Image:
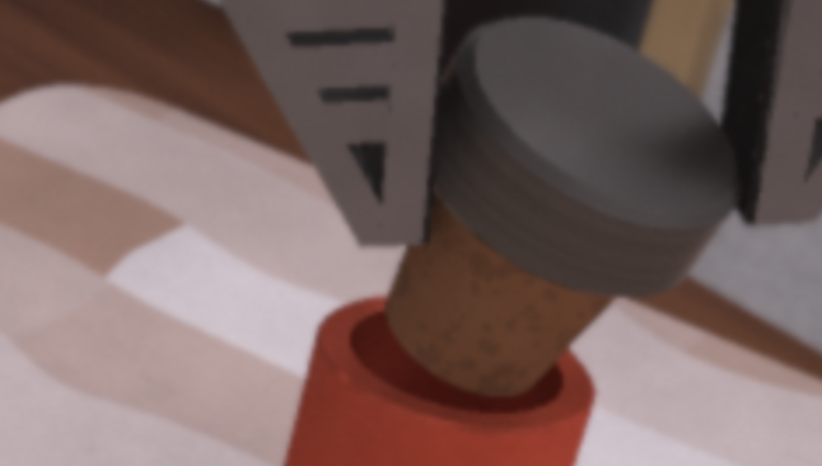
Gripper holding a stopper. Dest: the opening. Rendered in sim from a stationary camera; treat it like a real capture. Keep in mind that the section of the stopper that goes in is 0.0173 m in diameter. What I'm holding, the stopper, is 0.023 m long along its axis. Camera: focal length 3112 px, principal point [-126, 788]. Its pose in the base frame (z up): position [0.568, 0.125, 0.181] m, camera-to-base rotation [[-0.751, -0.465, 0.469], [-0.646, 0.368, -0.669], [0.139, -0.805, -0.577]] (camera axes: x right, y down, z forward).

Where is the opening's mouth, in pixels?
[456, 359]

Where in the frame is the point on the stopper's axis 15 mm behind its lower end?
[553, 194]

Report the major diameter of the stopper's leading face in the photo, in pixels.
171

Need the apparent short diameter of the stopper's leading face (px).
93

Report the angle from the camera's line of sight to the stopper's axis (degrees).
58

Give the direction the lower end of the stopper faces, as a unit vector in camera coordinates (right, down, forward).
[-0.34, 0.63, 0.70]

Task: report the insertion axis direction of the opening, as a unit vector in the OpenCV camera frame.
[-0.14, 0.81, 0.58]

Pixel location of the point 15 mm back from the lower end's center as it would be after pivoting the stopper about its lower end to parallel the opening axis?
[510, 165]

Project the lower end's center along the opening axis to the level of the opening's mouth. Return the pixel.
[456, 359]

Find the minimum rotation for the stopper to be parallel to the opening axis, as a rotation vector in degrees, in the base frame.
[1, 17, 0]

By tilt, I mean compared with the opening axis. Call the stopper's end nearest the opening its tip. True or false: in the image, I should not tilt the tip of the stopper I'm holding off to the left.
True

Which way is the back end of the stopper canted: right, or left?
It's canted right.

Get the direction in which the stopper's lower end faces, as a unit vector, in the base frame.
[0.29, -0.02, -0.96]

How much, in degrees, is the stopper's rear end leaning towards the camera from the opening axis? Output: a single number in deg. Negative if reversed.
+8

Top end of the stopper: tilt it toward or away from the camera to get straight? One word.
away

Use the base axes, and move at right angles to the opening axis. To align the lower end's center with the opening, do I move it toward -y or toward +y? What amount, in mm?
0.0 mm

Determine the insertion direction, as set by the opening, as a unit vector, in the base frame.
[0.00, 0.00, -1.00]
